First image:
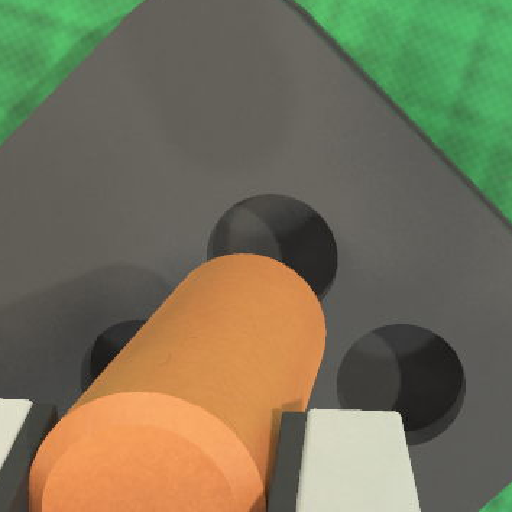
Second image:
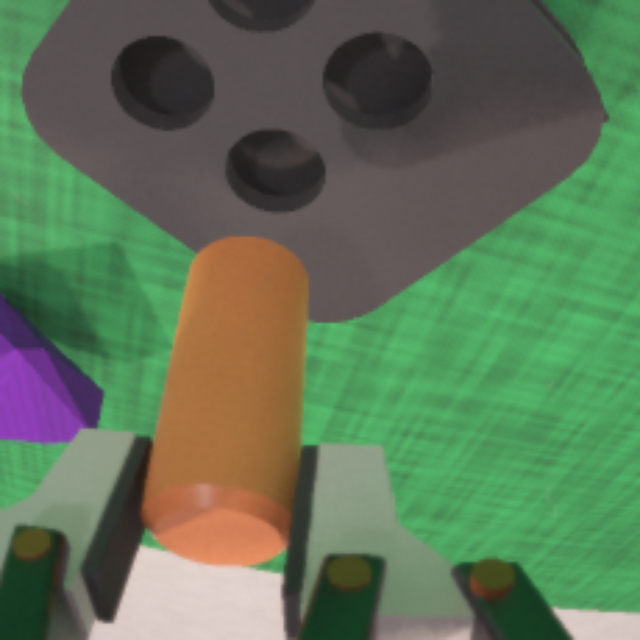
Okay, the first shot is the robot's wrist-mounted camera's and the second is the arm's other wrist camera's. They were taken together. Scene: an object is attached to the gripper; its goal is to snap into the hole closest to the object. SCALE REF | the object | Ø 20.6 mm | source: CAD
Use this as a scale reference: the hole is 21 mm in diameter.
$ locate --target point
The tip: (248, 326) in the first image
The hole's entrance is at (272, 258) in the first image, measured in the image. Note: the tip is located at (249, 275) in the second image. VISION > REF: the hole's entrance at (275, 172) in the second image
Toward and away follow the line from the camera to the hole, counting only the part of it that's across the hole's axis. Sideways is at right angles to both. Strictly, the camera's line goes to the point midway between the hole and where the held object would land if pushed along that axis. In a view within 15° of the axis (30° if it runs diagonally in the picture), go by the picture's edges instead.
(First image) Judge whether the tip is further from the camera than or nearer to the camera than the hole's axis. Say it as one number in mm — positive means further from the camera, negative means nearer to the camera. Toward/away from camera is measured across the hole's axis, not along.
+0.5
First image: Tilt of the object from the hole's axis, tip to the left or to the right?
right
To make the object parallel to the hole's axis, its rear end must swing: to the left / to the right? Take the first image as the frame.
right
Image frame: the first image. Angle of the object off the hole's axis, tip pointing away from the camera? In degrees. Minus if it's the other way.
-1
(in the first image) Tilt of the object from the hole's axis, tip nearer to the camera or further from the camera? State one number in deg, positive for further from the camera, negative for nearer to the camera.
-1
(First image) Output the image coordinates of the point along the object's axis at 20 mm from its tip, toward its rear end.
(216, 383)
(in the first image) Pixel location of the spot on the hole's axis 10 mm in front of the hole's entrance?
(264, 275)
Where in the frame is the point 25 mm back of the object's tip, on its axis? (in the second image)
(234, 388)
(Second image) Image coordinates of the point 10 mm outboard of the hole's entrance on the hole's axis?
(268, 201)
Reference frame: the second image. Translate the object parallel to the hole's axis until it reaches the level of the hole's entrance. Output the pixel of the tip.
(272, 169)
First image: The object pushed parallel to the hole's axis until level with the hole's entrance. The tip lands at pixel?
(275, 263)
